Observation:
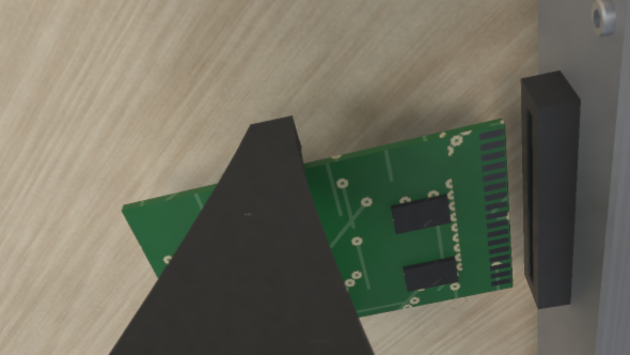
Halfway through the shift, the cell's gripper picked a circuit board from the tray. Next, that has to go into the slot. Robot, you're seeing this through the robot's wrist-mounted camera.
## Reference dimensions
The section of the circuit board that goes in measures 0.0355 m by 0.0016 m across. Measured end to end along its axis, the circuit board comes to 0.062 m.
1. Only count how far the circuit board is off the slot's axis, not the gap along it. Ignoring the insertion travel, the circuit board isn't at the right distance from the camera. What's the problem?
It's too close to the camera.

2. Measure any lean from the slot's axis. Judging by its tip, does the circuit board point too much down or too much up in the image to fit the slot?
up
